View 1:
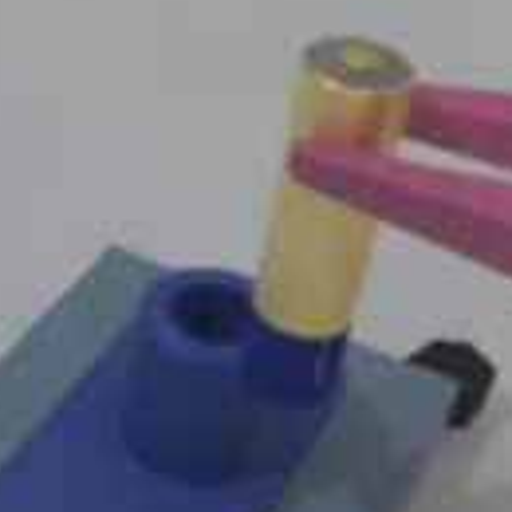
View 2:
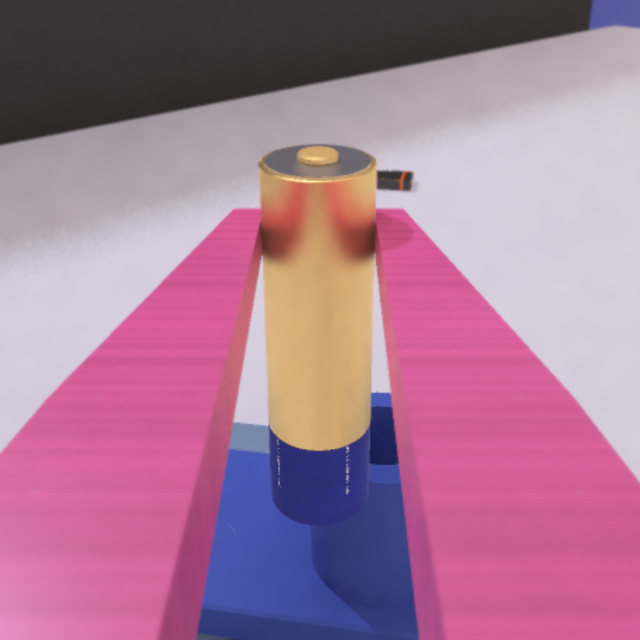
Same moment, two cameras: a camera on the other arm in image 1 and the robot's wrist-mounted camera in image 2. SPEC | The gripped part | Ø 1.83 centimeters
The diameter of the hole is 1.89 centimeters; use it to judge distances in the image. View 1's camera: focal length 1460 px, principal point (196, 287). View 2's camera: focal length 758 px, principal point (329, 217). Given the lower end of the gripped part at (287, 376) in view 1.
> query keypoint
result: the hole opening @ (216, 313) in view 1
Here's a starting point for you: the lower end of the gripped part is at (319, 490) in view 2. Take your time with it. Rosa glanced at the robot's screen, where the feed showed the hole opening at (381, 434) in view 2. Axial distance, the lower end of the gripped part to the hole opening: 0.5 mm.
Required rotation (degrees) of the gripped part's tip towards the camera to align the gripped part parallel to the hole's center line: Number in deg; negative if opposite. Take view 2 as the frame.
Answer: 0
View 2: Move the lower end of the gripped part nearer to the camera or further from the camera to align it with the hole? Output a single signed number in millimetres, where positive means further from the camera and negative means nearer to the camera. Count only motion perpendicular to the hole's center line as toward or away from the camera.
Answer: 17.5
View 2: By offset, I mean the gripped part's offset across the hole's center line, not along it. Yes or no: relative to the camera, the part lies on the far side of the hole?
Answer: No
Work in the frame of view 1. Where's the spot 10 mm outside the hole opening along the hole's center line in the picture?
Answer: (224, 271)
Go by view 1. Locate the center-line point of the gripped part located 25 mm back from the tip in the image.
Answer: (312, 267)
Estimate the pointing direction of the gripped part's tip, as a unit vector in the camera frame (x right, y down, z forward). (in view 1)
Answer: [-0.14, 0.79, 0.60]
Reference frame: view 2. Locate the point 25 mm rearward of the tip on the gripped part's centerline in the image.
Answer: (319, 378)
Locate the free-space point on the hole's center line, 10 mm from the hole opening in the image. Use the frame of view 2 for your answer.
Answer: (383, 394)
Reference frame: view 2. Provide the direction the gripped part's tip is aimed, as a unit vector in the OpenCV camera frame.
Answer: [0.00, 0.92, 0.38]
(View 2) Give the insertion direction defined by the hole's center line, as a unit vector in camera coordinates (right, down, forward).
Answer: [0.00, 0.92, 0.38]
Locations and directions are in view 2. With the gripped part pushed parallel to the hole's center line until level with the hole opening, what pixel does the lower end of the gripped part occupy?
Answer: (319, 492)
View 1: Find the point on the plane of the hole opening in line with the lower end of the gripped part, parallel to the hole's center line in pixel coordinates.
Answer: (286, 378)
